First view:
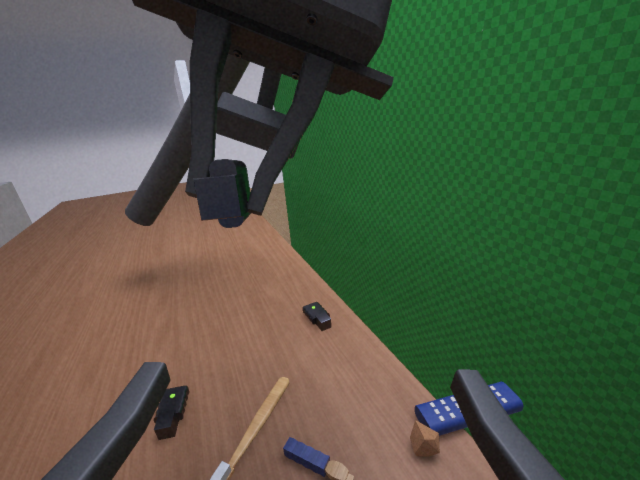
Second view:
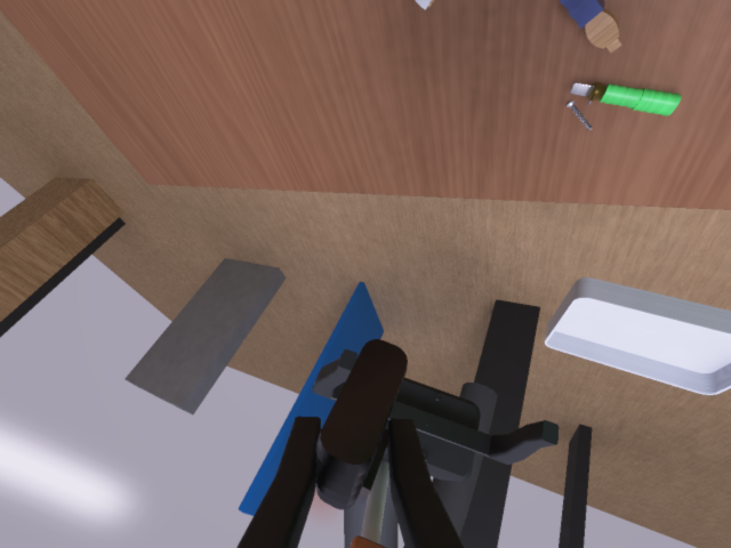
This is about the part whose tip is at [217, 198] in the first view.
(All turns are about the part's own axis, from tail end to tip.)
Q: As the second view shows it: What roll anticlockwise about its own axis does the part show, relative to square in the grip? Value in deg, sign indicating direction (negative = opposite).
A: -22.6
